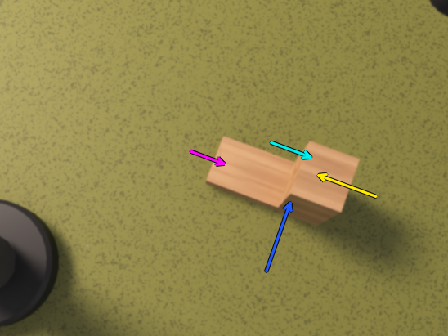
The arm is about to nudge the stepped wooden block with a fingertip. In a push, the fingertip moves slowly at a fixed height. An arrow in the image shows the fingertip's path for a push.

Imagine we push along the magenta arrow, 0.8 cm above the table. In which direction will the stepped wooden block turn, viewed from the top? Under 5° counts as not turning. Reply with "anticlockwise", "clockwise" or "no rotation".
no rotation
